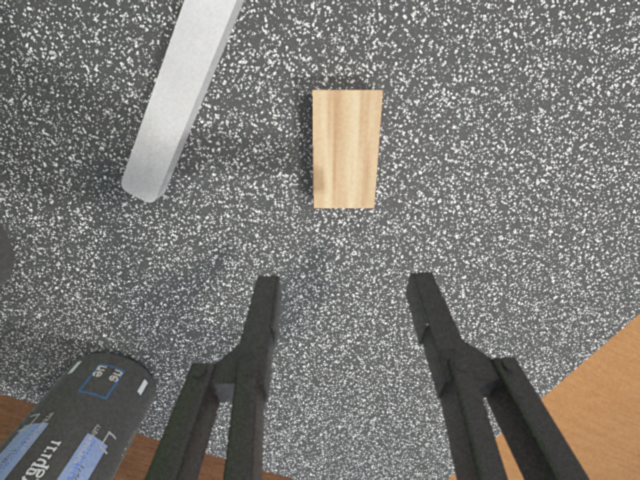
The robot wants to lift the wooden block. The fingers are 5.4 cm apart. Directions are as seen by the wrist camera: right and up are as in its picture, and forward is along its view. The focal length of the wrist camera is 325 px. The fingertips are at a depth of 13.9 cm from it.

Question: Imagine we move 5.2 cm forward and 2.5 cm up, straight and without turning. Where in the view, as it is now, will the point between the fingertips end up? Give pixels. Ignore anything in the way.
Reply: (337, 230)

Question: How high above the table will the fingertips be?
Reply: 3.4 cm

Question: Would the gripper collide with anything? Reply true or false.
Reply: false
